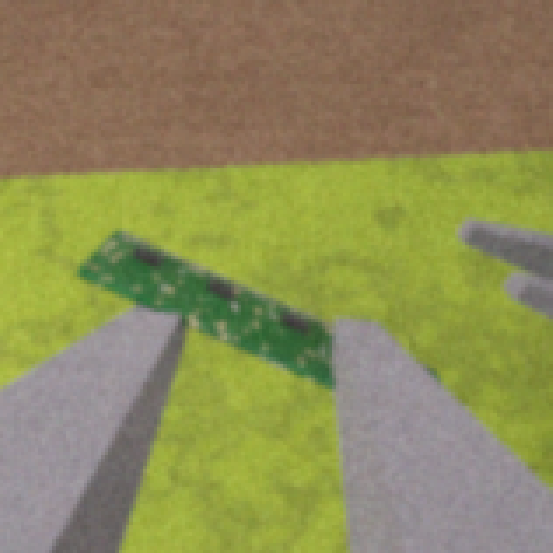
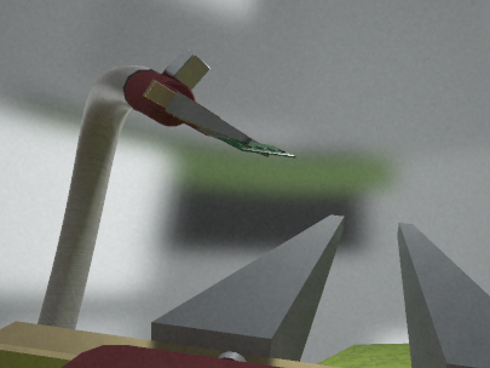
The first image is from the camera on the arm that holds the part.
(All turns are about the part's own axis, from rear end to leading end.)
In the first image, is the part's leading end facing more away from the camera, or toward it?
away

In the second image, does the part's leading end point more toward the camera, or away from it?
toward

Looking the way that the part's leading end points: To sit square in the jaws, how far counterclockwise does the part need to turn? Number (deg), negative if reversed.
18

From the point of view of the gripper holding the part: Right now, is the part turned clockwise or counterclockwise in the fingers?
clockwise

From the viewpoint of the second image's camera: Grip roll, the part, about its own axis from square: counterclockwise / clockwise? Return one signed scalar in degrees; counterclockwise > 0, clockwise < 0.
18
